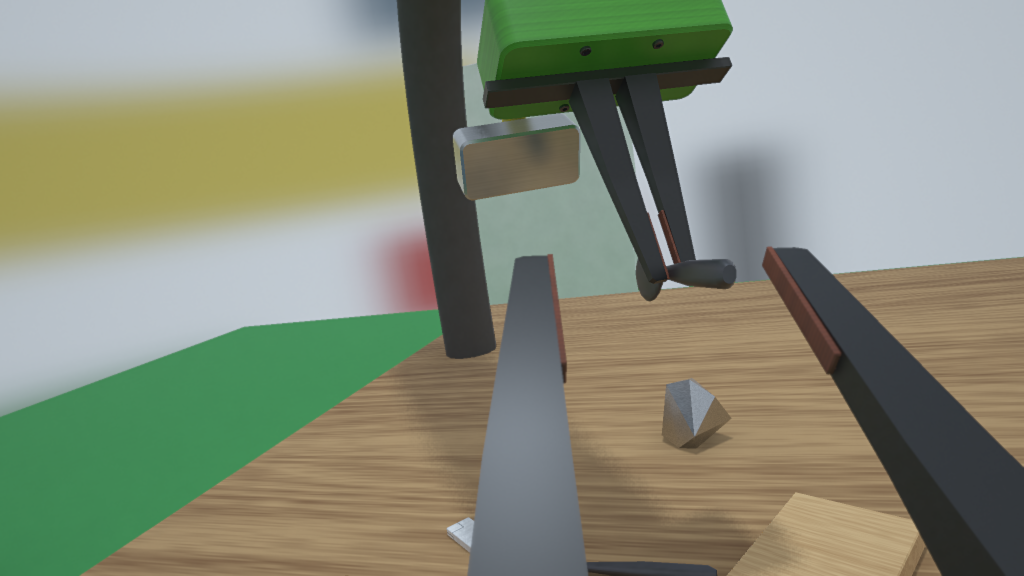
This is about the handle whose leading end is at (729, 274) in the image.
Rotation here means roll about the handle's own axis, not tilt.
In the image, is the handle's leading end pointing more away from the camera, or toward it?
toward
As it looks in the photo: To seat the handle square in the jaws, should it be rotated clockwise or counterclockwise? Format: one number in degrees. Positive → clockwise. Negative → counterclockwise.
-10
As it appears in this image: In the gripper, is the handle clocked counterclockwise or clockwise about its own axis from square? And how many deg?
clockwise, 10 deg
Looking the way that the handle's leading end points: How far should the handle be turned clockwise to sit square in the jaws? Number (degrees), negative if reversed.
10
